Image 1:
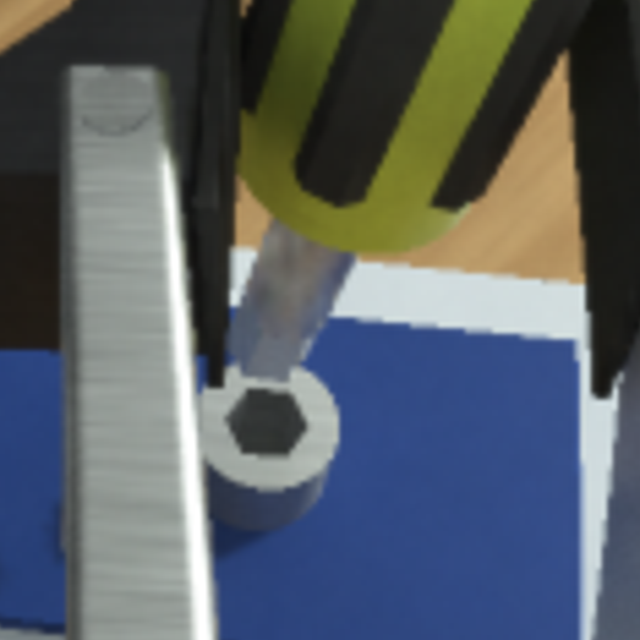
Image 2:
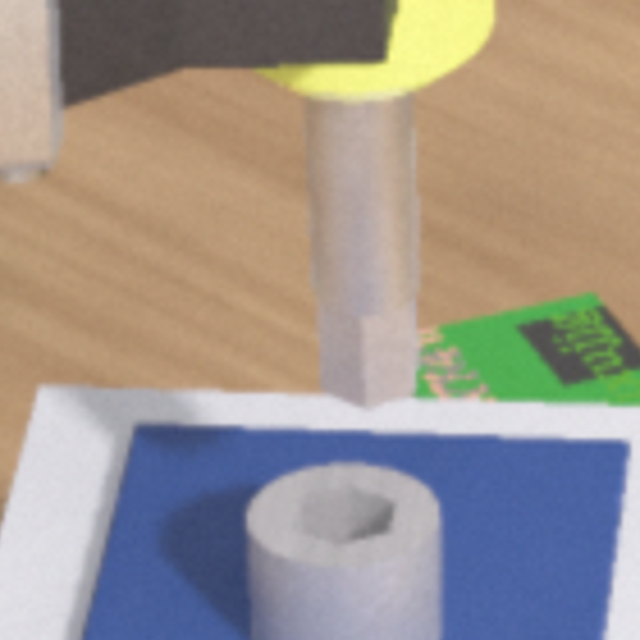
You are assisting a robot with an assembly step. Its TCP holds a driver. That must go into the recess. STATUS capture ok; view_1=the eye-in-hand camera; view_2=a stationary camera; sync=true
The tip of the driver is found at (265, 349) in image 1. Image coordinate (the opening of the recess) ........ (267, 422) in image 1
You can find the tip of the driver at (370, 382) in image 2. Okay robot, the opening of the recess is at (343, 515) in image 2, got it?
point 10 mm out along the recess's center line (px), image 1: (276, 379)
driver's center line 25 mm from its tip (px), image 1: (323, 218)
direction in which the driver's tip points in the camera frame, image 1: [-0.12, 0.56, 0.82]
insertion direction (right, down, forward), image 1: [-0.01, 0.58, 0.81]
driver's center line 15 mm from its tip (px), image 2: (364, 234)
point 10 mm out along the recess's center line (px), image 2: (341, 411)
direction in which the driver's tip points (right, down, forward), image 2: [-0.02, 0.79, 0.61]
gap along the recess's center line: 12 mm
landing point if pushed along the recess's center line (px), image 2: (373, 505)
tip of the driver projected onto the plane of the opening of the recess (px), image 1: (254, 402)
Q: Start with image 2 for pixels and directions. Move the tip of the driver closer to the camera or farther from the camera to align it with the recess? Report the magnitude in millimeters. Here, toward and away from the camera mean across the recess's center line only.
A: 1 mm closer
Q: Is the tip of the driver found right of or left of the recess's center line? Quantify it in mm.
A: 2 mm right
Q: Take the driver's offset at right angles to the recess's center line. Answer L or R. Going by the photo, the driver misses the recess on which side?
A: R
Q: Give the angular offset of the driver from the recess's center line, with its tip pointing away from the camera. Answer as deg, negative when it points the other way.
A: 6
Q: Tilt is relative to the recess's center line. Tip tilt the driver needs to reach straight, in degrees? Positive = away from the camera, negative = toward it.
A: -6°
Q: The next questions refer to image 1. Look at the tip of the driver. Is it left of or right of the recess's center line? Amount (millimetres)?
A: 2 mm left
